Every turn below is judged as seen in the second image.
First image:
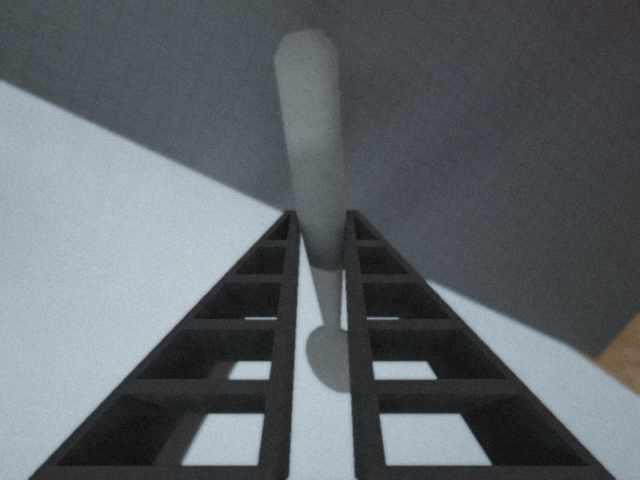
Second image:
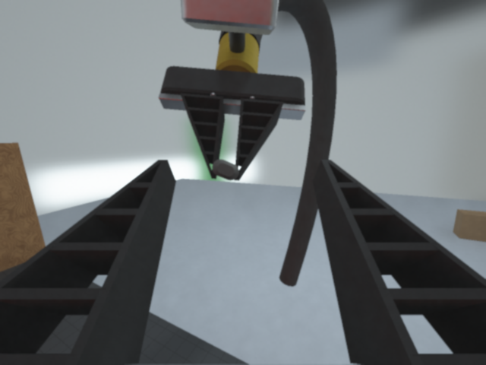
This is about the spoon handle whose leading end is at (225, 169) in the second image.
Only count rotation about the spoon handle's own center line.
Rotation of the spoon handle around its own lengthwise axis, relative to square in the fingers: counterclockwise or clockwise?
Clockwise
